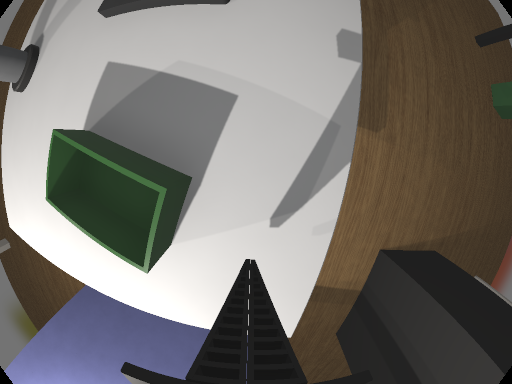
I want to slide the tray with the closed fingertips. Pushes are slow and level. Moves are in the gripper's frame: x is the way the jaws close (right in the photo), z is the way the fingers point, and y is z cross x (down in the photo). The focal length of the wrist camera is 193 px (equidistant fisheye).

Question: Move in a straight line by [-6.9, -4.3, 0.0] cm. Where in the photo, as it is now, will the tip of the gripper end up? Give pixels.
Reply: [161, 206]

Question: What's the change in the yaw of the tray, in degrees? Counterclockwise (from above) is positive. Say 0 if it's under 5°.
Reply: 0
